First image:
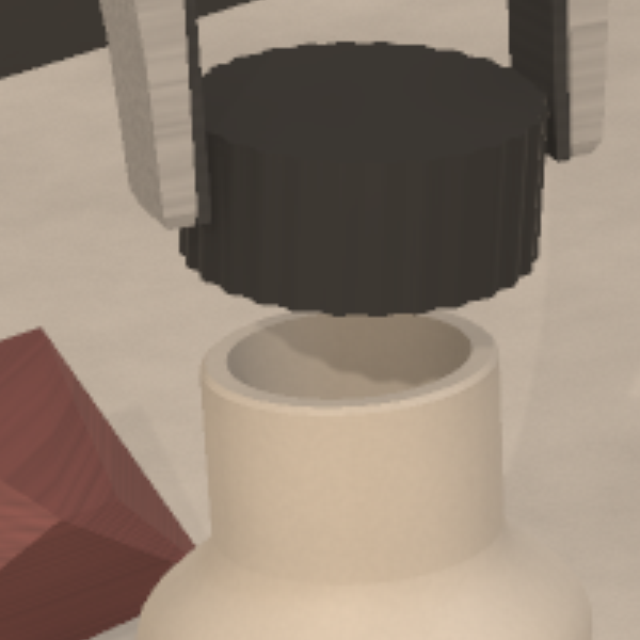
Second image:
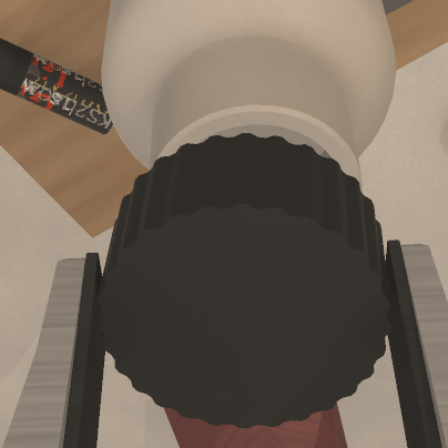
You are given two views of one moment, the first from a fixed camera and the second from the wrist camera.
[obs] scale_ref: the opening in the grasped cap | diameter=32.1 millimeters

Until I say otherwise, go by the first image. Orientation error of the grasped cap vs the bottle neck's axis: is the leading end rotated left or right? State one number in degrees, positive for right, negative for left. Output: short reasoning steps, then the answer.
Leading end at [357, 247]
10 mm back along its center line: [361, 152]
If it were straight, that would be at [353, 151]
The difference has a component of 8.3 px right
At about 10.25 px/mm, that's 8.3 / 10.25 = 0.8 mm
Its rear end leans asin(0.8 / 10) = 5° that way, so its leading end points left
Answer: -5
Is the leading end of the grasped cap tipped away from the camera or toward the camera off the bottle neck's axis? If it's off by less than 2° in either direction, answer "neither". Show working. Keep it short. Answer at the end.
Leading end at [357, 247]
10 mm back along its center line: [361, 152]
If it were straight, that would be at [353, 151]
The difference has a component of 1.4 px toward the camera
At about 3.11 px/mm, that's 1.4 / 3.11 = 0.5 mm
Its rear end leans asin(0.5 / 10) = 3° that way, so its leading end points away from the camera
Answer: away
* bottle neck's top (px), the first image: [348, 353]
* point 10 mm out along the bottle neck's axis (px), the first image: [343, 260]
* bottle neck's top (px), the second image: [255, 198]
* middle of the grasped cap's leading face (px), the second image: [247, 249]
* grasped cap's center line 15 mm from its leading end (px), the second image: [243, 323]
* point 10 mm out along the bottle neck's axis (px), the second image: [258, 244]
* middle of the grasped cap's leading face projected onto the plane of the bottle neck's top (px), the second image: [244, 197]
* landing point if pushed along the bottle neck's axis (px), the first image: [363, 351]
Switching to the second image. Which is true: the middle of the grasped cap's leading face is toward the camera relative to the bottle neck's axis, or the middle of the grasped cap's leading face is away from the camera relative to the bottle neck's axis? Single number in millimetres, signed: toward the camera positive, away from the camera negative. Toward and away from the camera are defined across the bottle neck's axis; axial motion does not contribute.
0.2
